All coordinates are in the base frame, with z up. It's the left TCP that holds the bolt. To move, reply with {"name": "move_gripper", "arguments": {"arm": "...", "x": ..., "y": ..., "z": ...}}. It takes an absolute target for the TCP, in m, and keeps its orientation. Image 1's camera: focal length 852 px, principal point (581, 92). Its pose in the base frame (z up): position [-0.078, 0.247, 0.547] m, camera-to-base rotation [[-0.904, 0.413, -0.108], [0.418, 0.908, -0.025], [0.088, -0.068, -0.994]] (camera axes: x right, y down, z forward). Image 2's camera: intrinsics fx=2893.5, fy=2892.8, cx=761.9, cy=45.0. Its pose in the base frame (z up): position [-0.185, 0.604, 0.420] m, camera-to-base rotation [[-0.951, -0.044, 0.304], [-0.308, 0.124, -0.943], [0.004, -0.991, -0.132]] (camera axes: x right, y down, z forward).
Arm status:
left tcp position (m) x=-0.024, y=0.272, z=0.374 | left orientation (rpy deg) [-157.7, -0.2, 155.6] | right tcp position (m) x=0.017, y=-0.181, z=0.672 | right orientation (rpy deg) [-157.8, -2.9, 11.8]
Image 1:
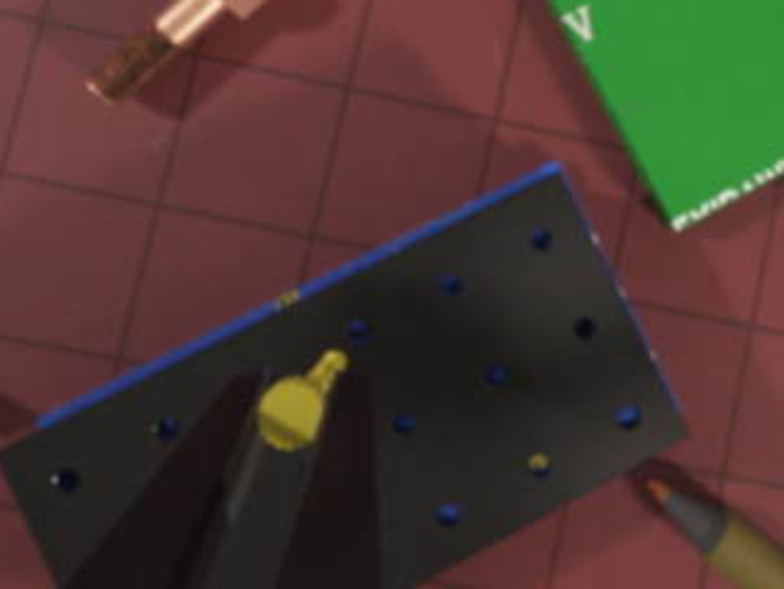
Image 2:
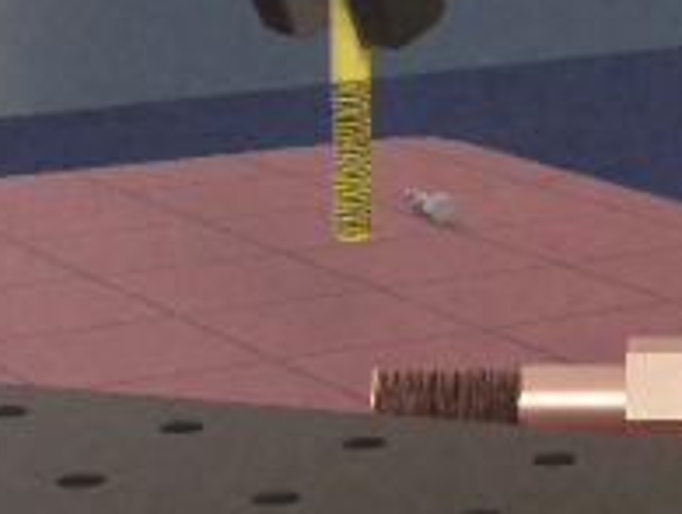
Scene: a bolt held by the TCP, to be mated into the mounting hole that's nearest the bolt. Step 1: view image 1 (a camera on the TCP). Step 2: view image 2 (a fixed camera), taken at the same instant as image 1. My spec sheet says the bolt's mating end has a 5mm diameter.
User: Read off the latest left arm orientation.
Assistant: [-157.7, -0.2, 155.6]
